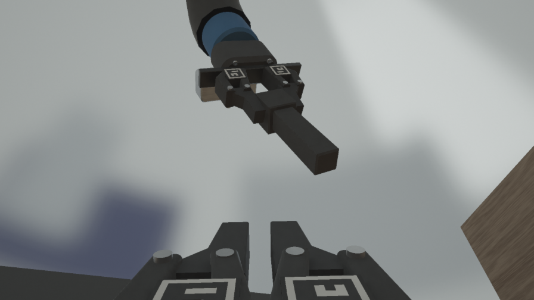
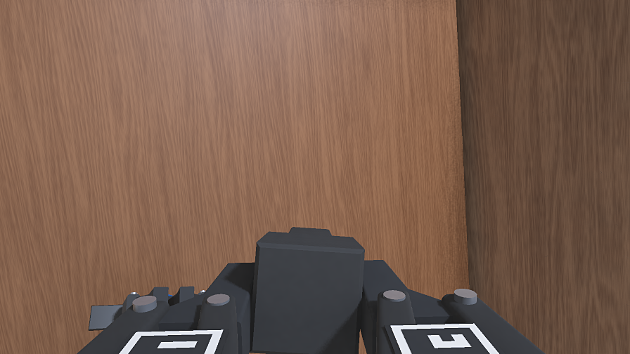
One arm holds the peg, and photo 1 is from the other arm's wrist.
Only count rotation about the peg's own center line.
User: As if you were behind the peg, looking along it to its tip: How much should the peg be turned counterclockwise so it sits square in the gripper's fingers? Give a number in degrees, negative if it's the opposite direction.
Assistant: 5
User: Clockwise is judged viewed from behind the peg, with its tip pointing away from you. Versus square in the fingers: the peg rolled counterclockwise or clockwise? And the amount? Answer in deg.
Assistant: clockwise, 5°
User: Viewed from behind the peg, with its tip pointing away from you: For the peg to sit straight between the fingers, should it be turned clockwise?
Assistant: no
